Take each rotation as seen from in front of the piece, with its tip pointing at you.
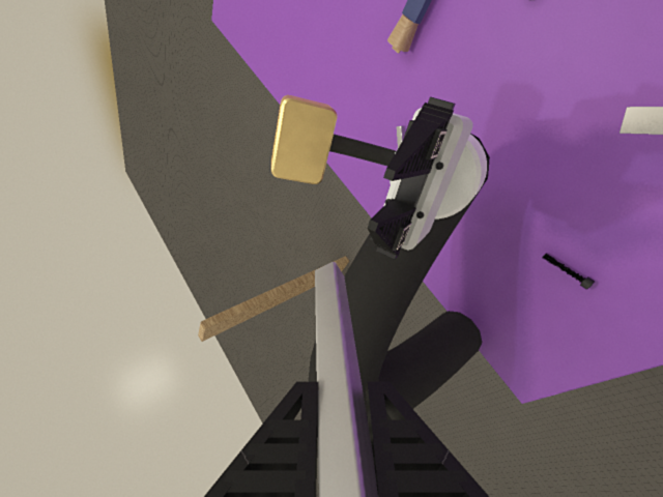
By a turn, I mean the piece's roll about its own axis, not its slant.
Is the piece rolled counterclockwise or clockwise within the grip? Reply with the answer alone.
Clockwise
